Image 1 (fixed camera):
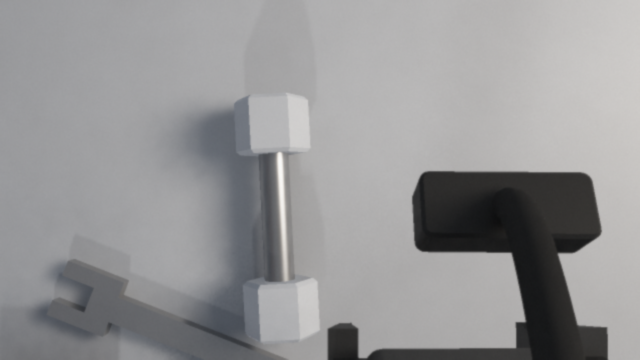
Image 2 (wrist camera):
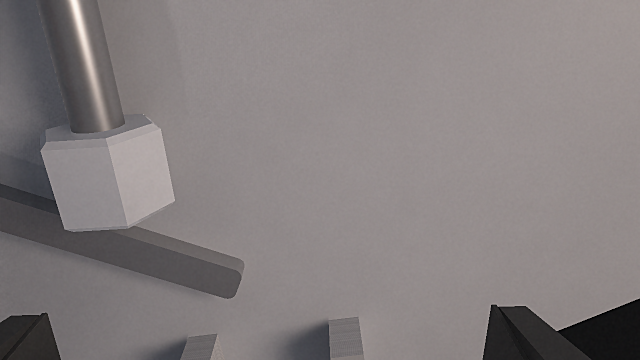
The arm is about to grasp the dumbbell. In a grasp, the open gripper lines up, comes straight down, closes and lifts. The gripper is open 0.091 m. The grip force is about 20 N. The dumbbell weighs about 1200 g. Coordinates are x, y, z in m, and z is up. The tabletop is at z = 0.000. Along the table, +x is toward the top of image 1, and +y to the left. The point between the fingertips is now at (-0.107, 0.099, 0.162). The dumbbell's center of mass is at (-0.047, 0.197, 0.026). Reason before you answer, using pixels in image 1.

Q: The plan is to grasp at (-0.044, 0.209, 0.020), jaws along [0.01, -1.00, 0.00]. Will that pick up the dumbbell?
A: Open fingertips: (206, 213) and (319, 212)
Their height above the table: 0.020 m
Way in: clear.
The fingers overlap it by 0.018 m from their tips.
Width at the pads: 0.024 m
Once gripped, the pads press on it head-on.
Weight: about 1200 g
Center of mass: (276, 216), 0.003 m horizontally from the middle of where it's gripped
The pads can hold that.
Answer: Yes
